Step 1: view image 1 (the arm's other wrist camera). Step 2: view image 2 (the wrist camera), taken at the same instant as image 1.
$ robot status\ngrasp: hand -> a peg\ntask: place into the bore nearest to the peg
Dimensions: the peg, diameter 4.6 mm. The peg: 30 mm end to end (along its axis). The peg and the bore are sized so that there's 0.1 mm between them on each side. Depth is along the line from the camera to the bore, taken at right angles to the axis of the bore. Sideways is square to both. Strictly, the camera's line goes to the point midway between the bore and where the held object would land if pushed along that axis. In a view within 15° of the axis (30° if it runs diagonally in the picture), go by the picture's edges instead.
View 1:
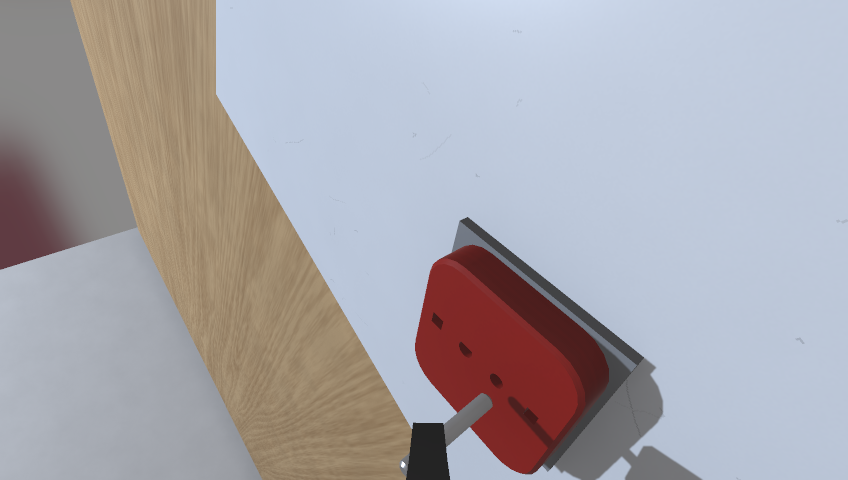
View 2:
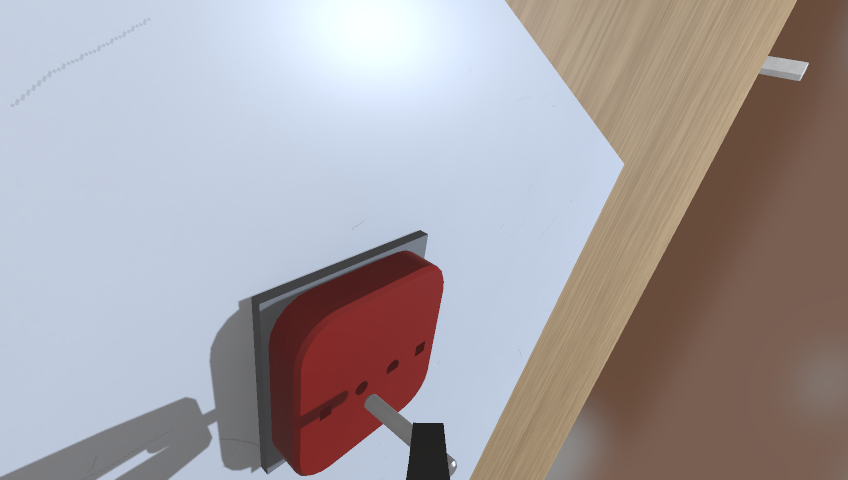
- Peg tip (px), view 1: (487, 399)
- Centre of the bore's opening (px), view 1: (496, 381)
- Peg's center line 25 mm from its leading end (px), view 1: (418, 458)
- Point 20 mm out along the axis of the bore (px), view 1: (444, 423)
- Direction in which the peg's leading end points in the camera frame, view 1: [0.76, -0.39, 0.52]
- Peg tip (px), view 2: (369, 399)
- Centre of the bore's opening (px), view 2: (361, 388)
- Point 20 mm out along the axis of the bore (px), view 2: (412, 433)
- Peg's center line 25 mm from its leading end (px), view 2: (438, 458)
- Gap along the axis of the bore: 5.1 mm
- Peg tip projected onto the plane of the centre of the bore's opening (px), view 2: (356, 388)
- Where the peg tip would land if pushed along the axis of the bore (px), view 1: (500, 388)

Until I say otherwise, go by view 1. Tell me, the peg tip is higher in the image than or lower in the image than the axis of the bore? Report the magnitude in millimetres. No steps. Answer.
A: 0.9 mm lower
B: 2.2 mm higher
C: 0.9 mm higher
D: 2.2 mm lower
D

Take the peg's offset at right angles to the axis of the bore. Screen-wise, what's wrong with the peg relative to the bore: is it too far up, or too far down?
It's too far down on the screen.

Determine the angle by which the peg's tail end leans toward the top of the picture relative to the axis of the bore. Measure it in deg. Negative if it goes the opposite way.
-1

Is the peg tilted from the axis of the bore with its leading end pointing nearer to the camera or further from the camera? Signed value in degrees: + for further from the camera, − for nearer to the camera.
-2

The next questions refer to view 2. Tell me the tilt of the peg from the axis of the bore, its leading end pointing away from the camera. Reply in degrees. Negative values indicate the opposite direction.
+2

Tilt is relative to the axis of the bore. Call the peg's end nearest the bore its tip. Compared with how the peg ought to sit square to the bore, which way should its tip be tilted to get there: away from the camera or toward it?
Toward it
